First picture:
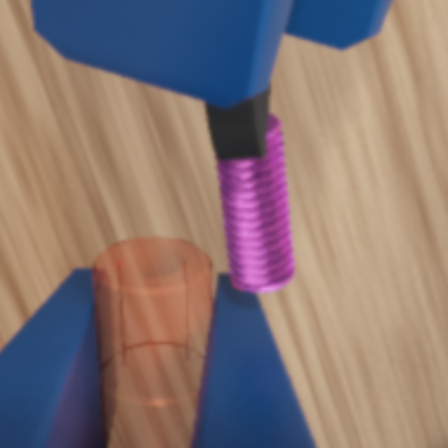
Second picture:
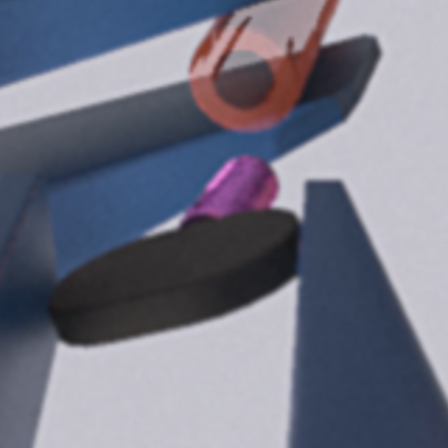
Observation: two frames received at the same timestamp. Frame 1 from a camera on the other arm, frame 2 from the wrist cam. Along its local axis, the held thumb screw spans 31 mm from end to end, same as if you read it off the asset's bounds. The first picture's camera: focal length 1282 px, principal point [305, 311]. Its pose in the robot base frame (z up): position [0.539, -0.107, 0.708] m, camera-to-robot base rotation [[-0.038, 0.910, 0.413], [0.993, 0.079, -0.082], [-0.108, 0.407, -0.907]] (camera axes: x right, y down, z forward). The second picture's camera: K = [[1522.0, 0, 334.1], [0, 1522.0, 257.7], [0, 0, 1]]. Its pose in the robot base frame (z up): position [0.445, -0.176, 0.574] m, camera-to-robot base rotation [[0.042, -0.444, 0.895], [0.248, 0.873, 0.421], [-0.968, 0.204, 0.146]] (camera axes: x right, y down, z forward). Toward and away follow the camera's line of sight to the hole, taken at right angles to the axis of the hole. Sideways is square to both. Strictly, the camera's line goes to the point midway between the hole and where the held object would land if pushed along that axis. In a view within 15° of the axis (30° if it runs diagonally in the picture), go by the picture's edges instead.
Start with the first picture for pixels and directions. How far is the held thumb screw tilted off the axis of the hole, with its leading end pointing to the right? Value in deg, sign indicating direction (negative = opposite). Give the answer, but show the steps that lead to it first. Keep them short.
Leading end at [262, 276]
10 mm back along its center line: [252, 177]
If it were straight, that would be at [264, 173]
The difference has a component of 12.0 px to the left
At about 11.71 px/mm, that's 12.0 / 11.71 = 1.0 mm
Its rear end leans asin(1.0 / 10) = 6° that way, so its leading end points to the right
Answer: +6

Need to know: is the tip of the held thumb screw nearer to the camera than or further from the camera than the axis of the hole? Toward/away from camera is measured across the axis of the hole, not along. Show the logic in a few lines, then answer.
The first picture: leading end at [262, 276], hole at [152, 261]
The second picture: leading end at [252, 182], hole at [243, 80]
Let g be the gap along the axis, d the offset away from the first picture's camera, and s the offset to the right in the first picture
s ≈ 10.0 mm
In the first picture it looks -1.7 mm out along the axis: 0.88 g + 0.47 d - 0.02 s = -1.7
In the second picture it looks 8.5 mm out along the axis: 0.41 g - 0.73 d + 0.55 s = 8.5
Solving: g = 0.4 mm, d = -3.9 mm
Answer: Nearer

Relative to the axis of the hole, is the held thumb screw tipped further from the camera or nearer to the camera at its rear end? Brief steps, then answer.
If it were straight, the held thumb screw would be seen about 61° from end-on
It's seen about 58° from end-on
Its rear end leans 61 - 58 = 3° nearer to the camera, so its leading end points further from the camera
Answer: Nearer

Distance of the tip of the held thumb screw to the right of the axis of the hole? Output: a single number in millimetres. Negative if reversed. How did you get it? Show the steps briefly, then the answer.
Leading end at [262, 276], hole at [152, 261]
Gap along the axis ≈ 0.5 mm
Pushed straight in, it lands at [262, 280]
Its miss has a component of 110.2 px to the right
Scale that way ≈ 11.05 px/mm
Offset = 110.2 / 11.05 = 10.0 mm
Answer: +10.0
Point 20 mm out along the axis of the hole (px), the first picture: [144, 51]
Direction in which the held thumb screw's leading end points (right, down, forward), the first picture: [0.07, 0.83, 0.56]
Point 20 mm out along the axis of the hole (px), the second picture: [197, 165]
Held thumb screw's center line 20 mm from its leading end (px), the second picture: [187, 262]
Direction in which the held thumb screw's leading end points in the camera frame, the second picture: [0.24, -0.39, 0.89]
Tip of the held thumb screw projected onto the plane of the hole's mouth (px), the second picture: [253, 180]
